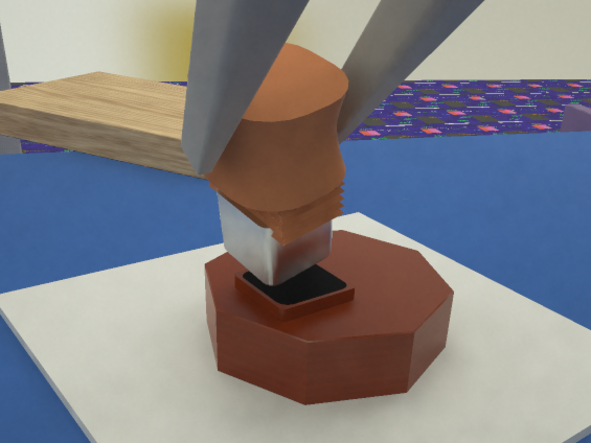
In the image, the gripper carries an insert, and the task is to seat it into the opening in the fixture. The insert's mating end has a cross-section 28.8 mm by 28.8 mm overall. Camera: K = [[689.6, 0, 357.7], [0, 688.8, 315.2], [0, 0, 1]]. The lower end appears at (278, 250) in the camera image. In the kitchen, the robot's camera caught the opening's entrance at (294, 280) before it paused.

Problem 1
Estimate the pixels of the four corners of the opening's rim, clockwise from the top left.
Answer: (237, 273), (304, 256), (351, 286), (283, 307)

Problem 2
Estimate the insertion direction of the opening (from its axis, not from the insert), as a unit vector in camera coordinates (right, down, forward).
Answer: [-0.07, 0.87, 0.49]

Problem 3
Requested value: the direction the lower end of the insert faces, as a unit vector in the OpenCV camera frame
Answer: [-0.04, 0.68, 0.73]

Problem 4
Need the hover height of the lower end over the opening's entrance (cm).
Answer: 1.14 cm

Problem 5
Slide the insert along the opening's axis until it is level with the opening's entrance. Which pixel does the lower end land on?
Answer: (277, 279)

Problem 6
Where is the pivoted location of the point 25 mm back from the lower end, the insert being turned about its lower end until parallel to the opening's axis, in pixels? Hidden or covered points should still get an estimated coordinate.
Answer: (279, 180)

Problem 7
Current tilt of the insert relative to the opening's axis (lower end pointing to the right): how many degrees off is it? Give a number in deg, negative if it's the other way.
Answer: 3

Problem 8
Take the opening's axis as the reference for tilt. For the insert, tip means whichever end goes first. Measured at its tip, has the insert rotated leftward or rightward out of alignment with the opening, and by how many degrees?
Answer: Rightward, 3°

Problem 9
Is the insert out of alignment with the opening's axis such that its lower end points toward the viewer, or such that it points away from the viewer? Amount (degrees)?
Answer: away, 17°

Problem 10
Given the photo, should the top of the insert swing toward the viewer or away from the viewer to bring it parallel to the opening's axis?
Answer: away

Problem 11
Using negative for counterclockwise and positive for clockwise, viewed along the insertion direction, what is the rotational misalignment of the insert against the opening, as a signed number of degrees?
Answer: -4°

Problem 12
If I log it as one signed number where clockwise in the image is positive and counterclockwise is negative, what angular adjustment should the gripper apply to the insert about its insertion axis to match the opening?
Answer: 4°
